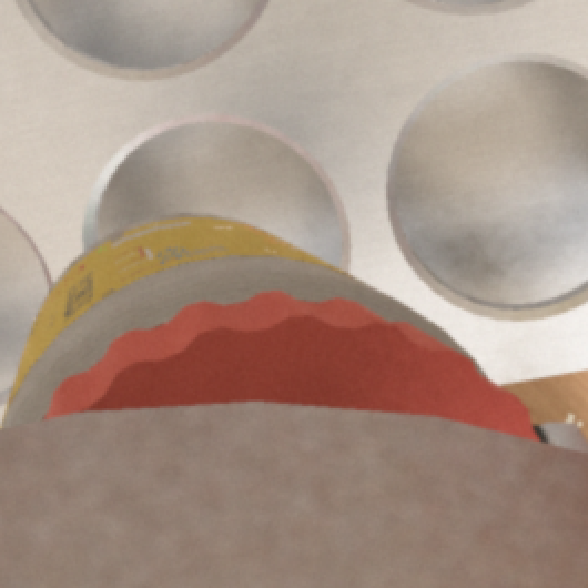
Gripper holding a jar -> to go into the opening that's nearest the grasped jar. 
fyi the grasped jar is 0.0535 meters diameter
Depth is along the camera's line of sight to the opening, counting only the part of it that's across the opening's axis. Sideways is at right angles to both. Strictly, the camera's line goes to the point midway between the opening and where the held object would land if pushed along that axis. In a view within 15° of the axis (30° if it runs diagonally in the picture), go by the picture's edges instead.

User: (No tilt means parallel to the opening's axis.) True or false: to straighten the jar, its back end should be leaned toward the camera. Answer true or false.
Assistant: false
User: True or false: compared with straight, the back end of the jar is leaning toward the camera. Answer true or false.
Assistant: true
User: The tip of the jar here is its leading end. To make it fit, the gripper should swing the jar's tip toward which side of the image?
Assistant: Right
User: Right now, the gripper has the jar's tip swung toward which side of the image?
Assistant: Left
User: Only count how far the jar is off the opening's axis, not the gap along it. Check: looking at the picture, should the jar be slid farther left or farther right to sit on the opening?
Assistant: Farther left
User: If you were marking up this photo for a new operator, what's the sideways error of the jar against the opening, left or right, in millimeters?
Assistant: Right, 4.1 mm
